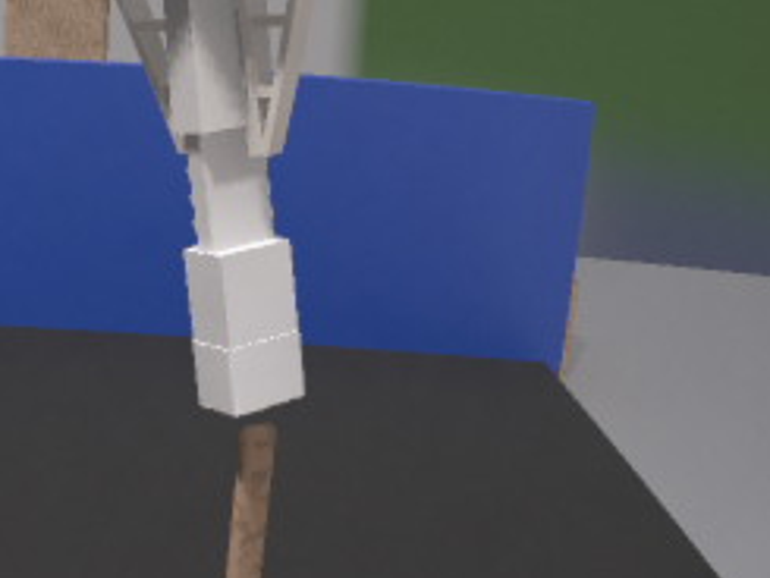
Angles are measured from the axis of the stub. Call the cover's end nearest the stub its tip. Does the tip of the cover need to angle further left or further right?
Further left

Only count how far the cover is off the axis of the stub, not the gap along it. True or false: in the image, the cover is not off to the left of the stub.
False

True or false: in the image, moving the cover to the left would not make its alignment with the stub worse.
False
